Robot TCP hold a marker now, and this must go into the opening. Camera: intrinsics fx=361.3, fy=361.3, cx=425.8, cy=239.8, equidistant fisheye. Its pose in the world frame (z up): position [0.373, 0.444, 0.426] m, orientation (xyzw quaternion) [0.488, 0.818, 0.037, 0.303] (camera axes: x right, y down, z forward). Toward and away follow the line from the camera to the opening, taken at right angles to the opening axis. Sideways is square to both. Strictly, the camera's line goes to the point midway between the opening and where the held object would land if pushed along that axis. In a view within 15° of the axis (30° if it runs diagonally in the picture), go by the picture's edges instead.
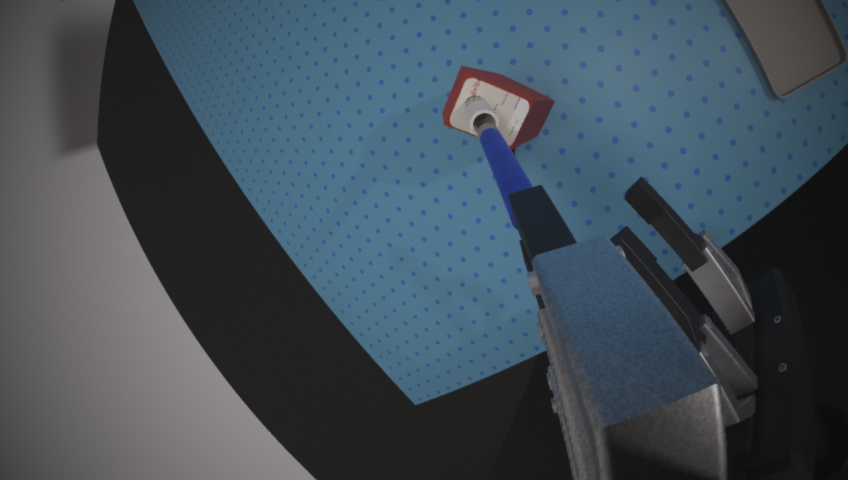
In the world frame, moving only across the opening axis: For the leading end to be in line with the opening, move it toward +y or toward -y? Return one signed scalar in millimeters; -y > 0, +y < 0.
1.9
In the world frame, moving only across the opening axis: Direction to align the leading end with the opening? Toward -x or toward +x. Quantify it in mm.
2.7 mm -x
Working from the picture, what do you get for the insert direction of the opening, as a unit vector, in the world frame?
[0.00, -0.48, -0.88]
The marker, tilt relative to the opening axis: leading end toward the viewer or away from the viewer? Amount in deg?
1° away
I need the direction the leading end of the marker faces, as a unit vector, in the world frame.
[0.02, -0.47, -0.88]
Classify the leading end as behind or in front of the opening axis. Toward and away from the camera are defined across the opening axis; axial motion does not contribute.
Behind
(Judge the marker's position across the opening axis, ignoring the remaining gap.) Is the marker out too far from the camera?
Yes
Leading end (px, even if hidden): (487, 132)
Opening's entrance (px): (484, 124)
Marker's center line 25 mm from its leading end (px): (494, 145)
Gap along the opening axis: 8.2 mm
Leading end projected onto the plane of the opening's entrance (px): (485, 129)
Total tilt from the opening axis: 1°
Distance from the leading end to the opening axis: 3.4 mm
